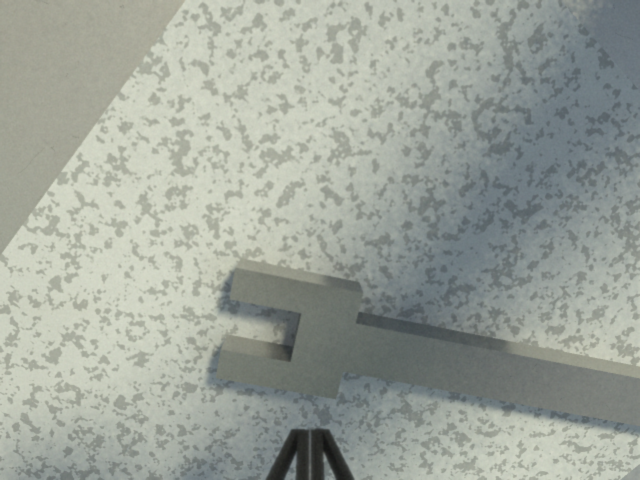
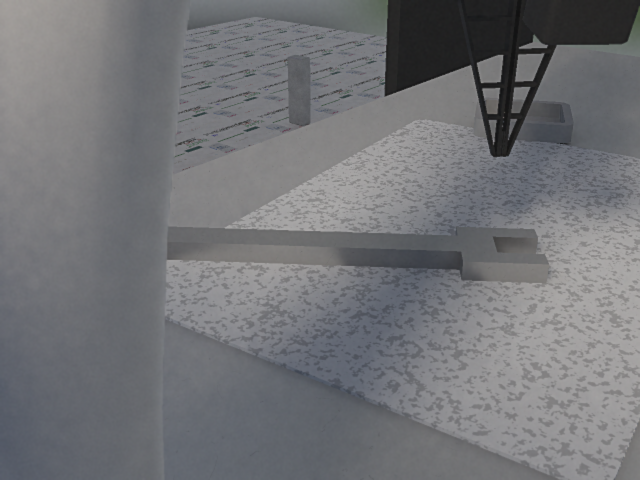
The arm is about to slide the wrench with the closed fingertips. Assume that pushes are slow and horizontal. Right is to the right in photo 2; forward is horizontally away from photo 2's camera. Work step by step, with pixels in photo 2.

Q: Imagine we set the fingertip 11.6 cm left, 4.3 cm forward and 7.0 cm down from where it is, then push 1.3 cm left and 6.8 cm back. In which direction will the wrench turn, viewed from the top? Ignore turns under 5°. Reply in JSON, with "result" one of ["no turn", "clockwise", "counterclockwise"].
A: Center of mass: [349, 248]
Path: [309, 228] to [286, 276]
Looking along the push, its line passes 3.2 cm right of the center of mass.
Pushing on the right turns it counterclockwise.
Answer: {"result": "counterclockwise"}
